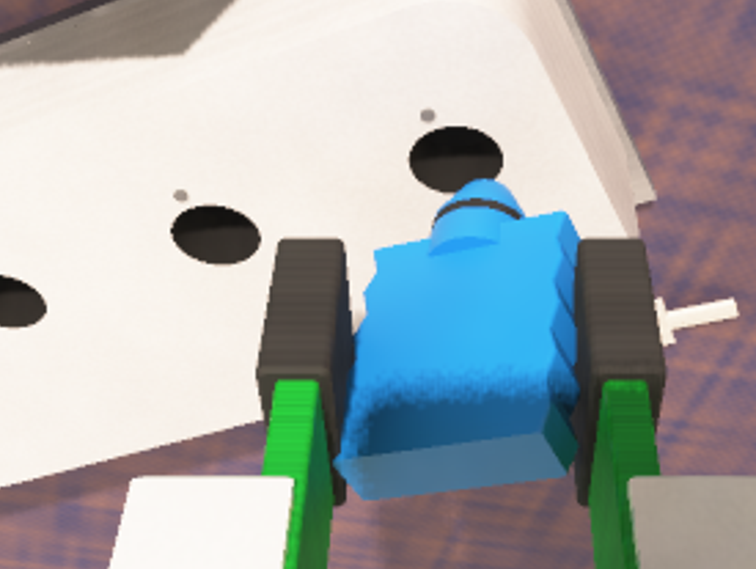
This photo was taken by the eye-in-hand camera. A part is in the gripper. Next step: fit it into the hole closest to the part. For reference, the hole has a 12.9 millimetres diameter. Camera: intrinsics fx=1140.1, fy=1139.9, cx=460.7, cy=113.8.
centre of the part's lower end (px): (487, 198)
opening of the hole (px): (456, 161)
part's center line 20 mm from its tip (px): (469, 320)
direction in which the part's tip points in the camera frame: [0.12, -0.65, 0.75]
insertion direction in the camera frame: [0.00, -0.66, 0.75]
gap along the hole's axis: 8.1 mm
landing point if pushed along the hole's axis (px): (486, 155)

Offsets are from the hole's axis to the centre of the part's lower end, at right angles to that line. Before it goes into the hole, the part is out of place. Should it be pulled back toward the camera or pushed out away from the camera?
Pushed out

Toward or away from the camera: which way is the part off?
Toward the camera

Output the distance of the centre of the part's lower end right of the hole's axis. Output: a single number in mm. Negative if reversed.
4.1

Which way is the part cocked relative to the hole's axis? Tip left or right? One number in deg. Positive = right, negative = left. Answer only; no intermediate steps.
7

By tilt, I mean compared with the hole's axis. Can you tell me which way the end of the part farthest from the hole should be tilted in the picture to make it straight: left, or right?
Right
